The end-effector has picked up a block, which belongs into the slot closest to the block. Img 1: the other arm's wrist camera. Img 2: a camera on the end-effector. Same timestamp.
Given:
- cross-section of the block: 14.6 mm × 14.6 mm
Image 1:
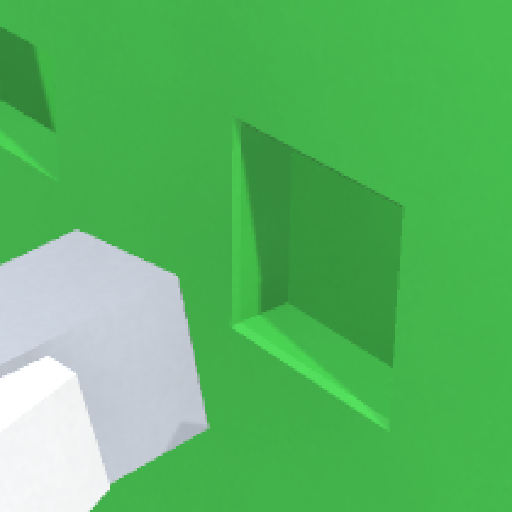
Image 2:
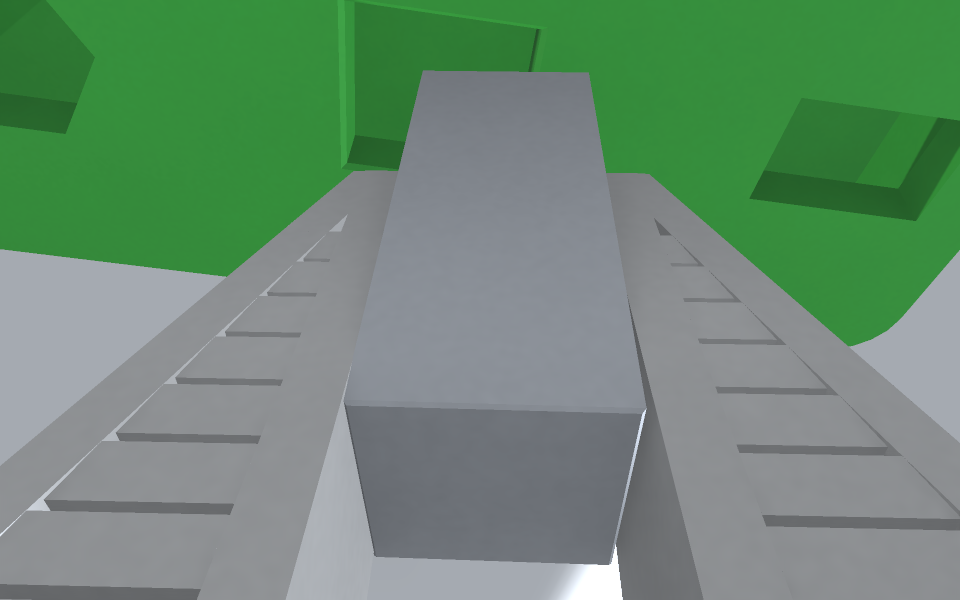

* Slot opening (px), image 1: [309, 272]
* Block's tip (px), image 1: [143, 326]
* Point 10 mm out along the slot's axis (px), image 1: [216, 309]
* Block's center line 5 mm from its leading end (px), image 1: [95, 351]
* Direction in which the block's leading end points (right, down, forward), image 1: [0.77, -0.42, 0.48]
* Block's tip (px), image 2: [504, 144]
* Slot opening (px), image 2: [435, 104]
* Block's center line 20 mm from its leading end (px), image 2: [499, 278]
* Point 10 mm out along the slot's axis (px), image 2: [426, 158]
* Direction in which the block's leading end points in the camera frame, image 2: [0.04, -0.66, 0.75]
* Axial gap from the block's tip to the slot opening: 12.1 mm
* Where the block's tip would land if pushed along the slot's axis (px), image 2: [507, 78]
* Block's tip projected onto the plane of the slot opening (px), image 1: [254, 282]
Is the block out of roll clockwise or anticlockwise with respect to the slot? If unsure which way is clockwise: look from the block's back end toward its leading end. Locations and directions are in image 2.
Anticlockwise
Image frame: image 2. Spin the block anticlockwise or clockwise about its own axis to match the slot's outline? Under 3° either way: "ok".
Clockwise
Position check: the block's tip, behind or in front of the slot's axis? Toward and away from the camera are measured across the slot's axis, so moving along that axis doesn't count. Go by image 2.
In front
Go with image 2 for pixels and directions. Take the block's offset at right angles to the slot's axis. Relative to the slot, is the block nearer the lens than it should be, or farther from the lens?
Nearer
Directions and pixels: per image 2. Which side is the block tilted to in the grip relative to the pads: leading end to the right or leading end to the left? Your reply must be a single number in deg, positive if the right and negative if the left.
1
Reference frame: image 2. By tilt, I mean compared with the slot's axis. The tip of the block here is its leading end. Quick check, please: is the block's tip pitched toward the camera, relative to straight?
No
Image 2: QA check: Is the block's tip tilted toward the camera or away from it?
The tip is tilted 6° away from the camera.
